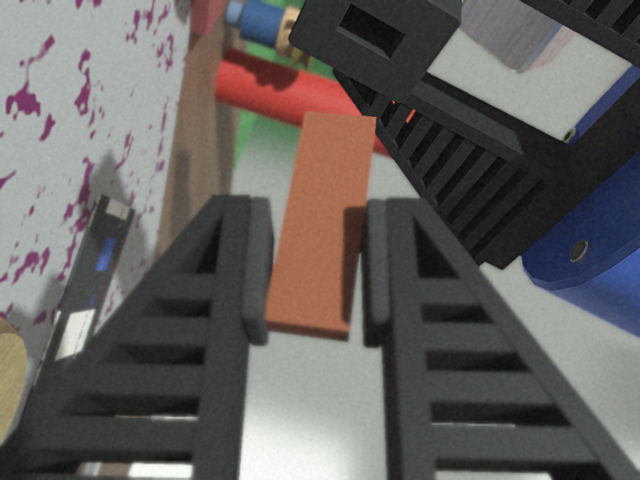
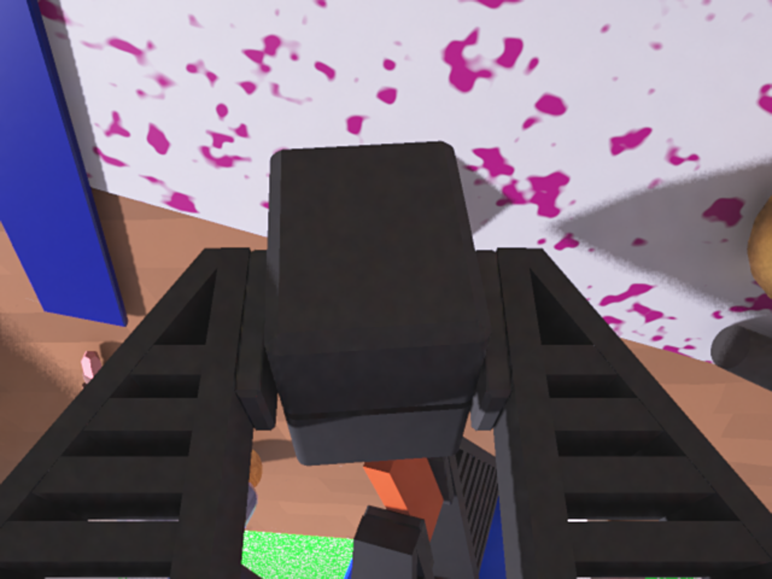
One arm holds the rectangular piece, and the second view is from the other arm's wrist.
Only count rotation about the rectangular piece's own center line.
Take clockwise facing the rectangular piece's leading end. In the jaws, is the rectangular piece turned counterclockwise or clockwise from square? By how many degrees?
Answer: Clockwise, 3°
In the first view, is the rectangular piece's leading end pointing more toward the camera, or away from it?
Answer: Away
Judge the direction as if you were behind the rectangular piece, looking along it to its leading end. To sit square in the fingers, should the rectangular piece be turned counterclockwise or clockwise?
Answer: Clockwise
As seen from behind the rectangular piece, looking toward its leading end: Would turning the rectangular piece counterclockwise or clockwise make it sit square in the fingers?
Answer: Clockwise
